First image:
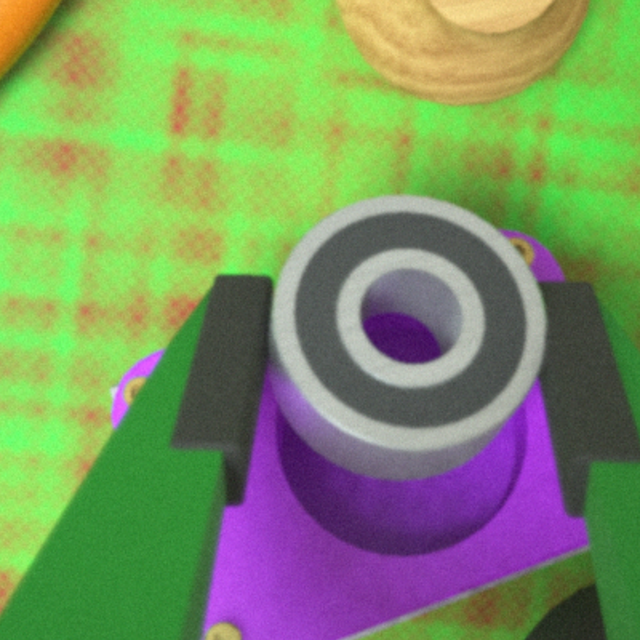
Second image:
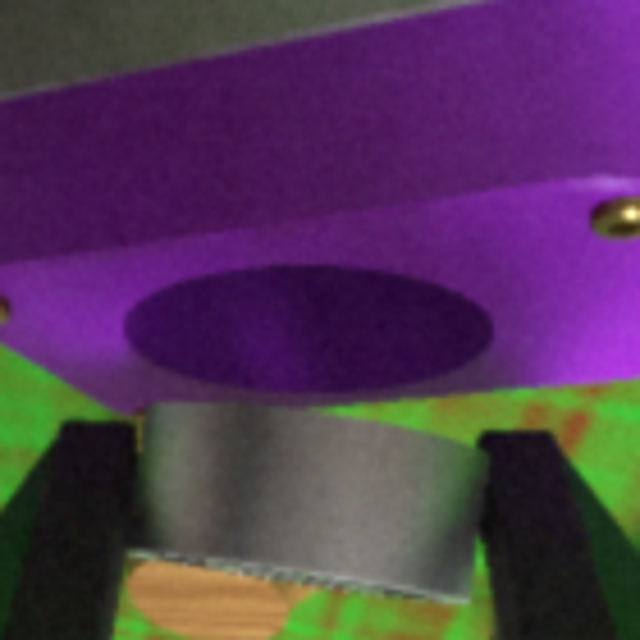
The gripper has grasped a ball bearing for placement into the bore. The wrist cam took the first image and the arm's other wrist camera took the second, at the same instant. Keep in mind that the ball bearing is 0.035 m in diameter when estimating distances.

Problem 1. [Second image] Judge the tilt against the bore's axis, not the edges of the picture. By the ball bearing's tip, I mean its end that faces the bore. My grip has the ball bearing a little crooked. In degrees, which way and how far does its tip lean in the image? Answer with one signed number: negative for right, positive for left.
-7°
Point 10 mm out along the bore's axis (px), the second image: [305, 435]

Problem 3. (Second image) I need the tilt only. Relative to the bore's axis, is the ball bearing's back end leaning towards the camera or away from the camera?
Away

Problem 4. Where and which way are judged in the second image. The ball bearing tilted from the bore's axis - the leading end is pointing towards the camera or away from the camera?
Towards
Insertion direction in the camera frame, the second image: [0.03, -0.96, 0.27]
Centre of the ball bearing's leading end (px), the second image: [315, 436]
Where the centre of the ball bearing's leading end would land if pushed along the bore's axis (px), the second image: [316, 366]
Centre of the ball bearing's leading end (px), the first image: [394, 356]
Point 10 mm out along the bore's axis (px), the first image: [403, 416]

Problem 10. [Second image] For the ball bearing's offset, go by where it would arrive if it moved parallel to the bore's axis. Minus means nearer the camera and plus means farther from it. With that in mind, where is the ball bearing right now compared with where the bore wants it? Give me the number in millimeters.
+8.8 mm

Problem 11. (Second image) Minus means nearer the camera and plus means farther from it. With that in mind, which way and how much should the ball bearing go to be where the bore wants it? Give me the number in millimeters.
-8.8 mm
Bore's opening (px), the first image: [400, 427]

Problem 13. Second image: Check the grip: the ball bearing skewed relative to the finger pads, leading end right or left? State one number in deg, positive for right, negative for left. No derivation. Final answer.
7

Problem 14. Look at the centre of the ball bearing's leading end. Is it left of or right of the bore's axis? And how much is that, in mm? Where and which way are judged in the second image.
Right, 1.0 mm
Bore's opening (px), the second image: [306, 337]
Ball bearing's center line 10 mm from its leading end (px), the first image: [405, 329]
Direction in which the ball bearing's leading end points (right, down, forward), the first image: [-0.09, 0.39, 0.91]
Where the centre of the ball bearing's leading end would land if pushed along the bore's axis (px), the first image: [393, 366]

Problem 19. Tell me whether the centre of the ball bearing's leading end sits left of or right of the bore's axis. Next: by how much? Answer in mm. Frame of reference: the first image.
Left, 1.0 mm

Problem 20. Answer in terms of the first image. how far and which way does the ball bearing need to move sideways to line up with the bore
1.0 mm right
